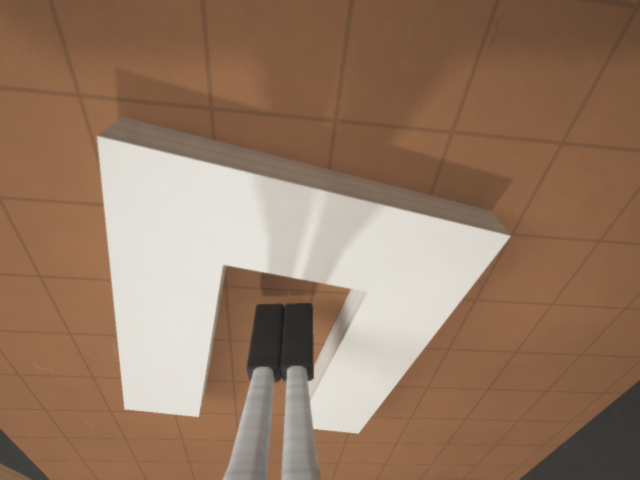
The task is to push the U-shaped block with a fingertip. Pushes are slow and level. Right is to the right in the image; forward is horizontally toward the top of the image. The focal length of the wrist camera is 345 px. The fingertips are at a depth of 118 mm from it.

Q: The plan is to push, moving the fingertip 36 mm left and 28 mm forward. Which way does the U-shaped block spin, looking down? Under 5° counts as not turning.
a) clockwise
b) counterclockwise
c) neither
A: c

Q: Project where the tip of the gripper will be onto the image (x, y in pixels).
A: [154, 247]

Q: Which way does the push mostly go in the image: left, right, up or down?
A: left

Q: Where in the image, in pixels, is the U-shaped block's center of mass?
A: [282, 313]
